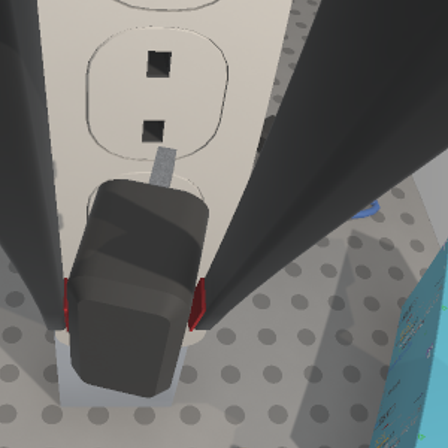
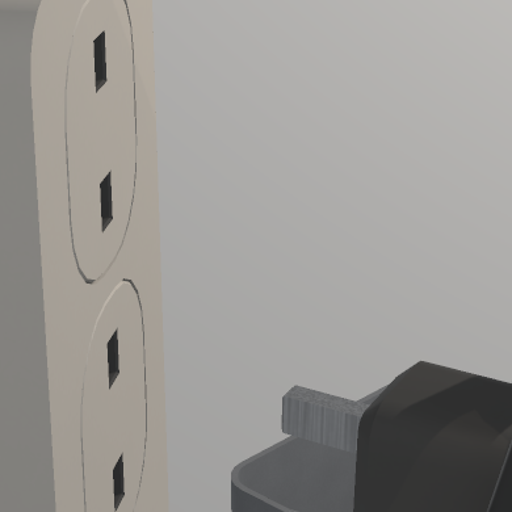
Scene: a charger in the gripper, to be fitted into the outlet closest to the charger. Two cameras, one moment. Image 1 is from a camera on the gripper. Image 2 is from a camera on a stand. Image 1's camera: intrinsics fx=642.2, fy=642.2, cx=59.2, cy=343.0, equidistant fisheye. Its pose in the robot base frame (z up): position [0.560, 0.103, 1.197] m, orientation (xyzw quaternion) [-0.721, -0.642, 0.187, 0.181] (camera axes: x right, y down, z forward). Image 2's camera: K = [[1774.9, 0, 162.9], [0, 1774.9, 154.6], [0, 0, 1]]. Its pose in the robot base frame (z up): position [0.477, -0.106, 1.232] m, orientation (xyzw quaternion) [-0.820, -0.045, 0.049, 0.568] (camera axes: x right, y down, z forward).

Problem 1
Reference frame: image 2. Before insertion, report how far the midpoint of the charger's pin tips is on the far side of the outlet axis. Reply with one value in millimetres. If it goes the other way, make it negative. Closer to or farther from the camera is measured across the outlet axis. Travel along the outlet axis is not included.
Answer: +2.6
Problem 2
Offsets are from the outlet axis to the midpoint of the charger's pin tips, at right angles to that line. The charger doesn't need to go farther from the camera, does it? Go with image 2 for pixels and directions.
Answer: No, it doesn't.
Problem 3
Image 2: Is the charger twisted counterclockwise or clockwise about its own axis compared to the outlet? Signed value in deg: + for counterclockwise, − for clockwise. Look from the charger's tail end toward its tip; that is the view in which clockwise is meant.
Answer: 0
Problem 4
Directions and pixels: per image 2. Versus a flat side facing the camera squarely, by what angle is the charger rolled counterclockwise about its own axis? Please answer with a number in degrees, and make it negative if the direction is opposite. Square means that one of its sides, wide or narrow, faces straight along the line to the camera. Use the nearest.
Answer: +34
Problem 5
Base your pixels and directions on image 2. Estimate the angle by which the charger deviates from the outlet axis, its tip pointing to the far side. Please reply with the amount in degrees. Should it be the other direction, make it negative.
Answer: +12
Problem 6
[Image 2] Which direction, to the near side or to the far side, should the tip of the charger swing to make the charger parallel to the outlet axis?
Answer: Near side
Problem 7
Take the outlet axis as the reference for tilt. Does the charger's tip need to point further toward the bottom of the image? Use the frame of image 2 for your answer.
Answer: Yes
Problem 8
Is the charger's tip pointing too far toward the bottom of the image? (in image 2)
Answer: No
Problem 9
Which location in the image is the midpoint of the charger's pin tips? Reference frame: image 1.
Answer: (162, 189)
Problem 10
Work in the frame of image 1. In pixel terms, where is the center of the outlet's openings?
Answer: (155, 99)
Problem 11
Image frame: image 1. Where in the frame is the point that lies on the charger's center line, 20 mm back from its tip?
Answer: (145, 257)
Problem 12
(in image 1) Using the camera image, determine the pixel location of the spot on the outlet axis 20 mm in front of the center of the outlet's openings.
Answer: (162, 152)
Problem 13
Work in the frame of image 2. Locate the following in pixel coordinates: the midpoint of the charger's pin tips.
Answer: (283, 470)
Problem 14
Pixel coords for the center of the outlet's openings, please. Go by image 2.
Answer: (116, 421)
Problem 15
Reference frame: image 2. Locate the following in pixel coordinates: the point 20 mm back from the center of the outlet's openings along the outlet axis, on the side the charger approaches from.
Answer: (240, 434)
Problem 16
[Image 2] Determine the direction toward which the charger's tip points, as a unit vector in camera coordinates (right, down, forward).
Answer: [-0.87, -0.19, 0.45]
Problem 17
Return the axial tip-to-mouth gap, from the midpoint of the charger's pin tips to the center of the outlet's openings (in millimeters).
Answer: 26.8
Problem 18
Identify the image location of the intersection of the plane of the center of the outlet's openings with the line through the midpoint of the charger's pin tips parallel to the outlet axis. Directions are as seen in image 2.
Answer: (117, 452)
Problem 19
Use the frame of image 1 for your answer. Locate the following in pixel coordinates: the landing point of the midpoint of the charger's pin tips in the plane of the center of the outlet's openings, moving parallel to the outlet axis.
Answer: (153, 115)
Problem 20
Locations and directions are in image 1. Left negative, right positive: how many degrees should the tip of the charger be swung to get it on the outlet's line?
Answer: -15°
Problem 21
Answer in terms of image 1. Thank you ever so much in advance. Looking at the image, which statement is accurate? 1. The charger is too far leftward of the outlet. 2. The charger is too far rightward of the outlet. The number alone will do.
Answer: 1
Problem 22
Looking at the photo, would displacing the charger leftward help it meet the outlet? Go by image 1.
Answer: No
